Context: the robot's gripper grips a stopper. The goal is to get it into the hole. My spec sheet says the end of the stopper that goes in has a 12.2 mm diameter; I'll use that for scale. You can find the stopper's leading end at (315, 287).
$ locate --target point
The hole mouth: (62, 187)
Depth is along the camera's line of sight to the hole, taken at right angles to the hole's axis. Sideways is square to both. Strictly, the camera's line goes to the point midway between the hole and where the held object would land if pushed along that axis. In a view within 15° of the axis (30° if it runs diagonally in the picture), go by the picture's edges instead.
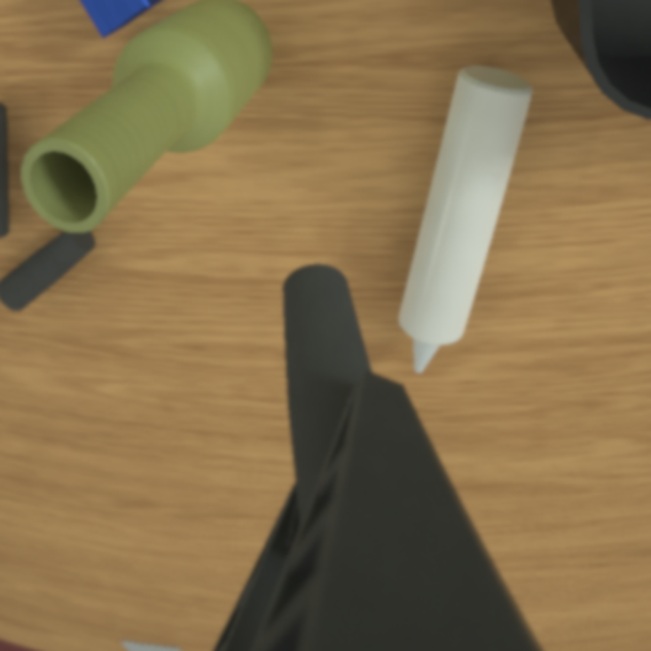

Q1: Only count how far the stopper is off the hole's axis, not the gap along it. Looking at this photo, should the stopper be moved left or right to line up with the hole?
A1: It should be moved left.
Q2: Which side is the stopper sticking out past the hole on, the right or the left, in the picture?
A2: right
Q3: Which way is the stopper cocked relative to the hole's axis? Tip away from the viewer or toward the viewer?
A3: toward
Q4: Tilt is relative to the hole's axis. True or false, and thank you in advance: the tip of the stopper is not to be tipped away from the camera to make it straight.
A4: False
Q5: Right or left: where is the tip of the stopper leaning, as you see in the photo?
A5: left
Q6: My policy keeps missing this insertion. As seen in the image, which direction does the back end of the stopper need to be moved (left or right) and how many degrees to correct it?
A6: Left, 19 degrees
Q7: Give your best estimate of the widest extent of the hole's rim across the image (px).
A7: 79 px
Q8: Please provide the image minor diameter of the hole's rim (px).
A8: 59 px
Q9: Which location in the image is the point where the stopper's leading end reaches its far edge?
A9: (298, 307)
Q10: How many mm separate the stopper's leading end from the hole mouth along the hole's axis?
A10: 4 mm
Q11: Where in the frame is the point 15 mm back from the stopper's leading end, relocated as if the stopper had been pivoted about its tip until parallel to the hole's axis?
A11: (298, 345)
